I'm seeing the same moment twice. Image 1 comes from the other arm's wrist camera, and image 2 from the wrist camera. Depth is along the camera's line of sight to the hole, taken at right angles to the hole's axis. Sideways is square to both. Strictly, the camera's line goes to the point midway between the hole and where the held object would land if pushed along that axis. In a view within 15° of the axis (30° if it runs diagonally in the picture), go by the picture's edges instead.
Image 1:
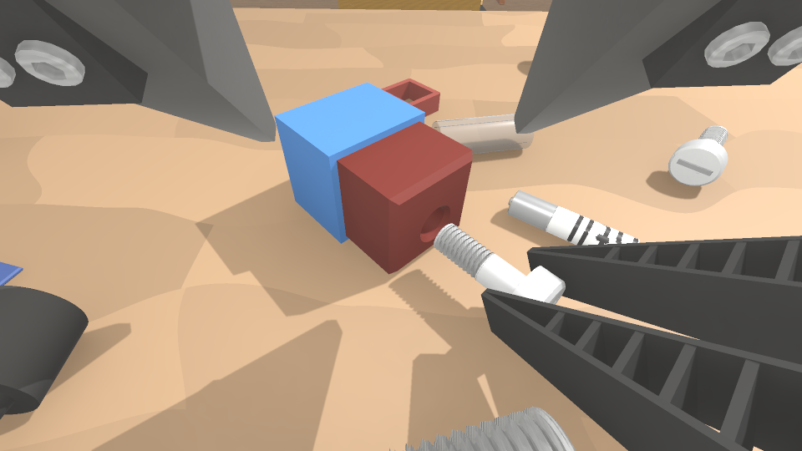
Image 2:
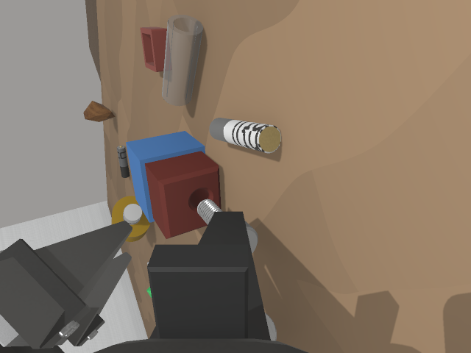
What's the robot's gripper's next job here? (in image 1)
Shift the held bolt 1.5 mm up in the image and 1.1 mm away from the camera. Then push it straight in.
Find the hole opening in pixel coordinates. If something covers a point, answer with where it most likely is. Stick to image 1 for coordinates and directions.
x=435, y=224
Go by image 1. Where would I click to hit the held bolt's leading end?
x=443, y=235
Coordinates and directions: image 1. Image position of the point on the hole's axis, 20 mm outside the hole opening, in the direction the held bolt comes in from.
x=484, y=259
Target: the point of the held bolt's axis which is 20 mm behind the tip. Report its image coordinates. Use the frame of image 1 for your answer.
x=494, y=273
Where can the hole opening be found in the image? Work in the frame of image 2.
x=201, y=199
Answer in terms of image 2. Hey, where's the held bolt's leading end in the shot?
x=205, y=207
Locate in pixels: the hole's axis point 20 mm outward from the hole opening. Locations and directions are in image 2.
x=217, y=218
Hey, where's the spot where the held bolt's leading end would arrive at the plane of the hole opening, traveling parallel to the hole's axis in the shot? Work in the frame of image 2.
x=201, y=202
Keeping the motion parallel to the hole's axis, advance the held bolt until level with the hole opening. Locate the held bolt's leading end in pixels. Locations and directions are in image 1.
x=431, y=226
